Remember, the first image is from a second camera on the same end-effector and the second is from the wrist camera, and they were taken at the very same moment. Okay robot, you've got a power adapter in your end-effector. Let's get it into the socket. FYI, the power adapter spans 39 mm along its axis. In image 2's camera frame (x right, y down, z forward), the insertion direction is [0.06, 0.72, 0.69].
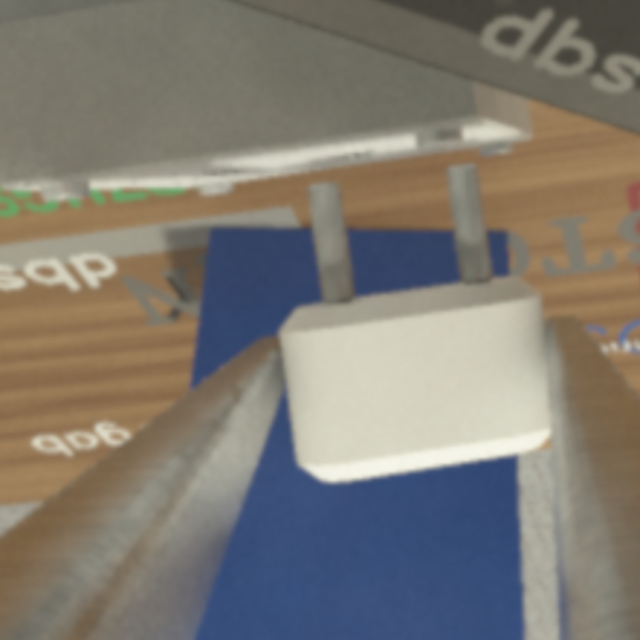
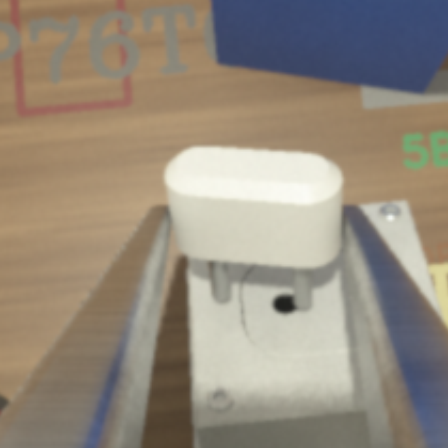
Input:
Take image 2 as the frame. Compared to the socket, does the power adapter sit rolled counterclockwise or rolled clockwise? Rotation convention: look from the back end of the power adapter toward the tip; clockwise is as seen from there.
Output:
Clockwise
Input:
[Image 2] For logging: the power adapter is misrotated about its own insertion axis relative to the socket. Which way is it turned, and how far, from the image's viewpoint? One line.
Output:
clockwise 15 degrees
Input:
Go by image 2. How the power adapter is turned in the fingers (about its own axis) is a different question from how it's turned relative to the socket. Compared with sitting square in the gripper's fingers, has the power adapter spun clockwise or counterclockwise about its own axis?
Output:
Clockwise
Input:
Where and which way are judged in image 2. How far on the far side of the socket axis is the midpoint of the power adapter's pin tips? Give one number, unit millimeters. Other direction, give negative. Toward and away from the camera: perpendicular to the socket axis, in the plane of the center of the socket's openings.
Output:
-2.3
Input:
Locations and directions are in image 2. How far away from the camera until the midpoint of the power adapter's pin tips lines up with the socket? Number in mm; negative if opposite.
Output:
2.3
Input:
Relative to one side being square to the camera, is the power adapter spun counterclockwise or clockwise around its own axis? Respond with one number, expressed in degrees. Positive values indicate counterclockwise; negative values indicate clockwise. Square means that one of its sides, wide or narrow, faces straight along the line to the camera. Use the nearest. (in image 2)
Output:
-13
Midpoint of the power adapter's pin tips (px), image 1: (392, 174)
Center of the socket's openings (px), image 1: (286, 164)
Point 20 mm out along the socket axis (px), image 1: (305, 306)
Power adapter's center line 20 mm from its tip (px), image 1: (412, 319)
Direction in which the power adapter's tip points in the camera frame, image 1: [-0.13, -0.99, -0.01]
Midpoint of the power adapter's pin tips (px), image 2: (262, 298)
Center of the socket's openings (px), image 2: (326, 299)
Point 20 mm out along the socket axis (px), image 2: (326, 237)
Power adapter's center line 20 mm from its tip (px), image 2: (257, 235)
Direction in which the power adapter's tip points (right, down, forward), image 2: [0.06, 0.72, 0.69]
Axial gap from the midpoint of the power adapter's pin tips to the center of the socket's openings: 3.5 mm
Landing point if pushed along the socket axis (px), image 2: (262, 309)
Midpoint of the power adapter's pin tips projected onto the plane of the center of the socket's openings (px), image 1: (389, 149)
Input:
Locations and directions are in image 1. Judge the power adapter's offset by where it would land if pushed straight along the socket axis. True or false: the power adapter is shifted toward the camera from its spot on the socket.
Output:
True
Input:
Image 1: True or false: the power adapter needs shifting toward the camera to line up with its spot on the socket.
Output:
False
